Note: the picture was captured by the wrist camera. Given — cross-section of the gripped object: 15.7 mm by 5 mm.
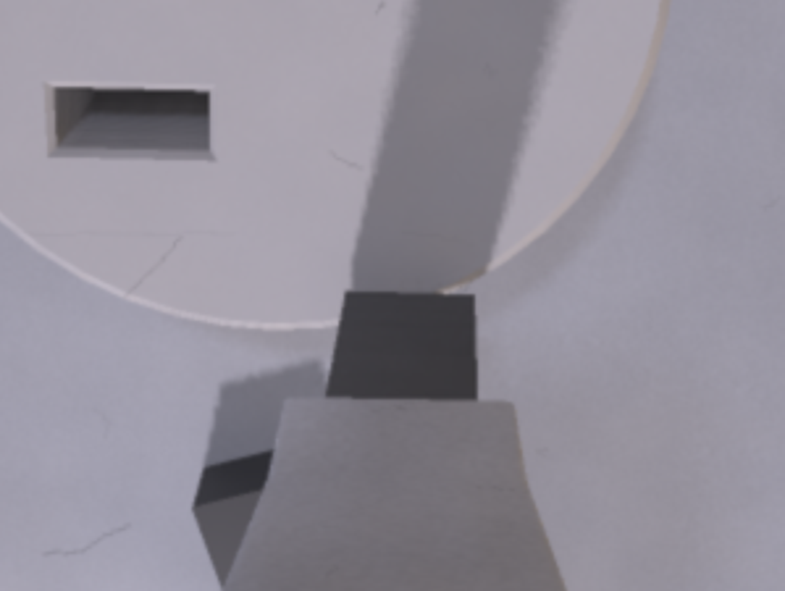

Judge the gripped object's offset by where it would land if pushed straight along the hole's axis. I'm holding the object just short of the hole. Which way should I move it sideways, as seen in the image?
Left.
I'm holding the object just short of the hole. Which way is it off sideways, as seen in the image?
Right.
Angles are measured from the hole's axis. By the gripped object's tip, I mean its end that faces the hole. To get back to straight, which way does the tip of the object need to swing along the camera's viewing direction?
Toward the camera
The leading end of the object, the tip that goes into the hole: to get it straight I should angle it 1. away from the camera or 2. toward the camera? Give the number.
2
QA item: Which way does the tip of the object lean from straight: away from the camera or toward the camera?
The tip leans 1.7° away from the camera.
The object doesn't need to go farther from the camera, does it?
No, it doesn't.
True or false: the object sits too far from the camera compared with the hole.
True
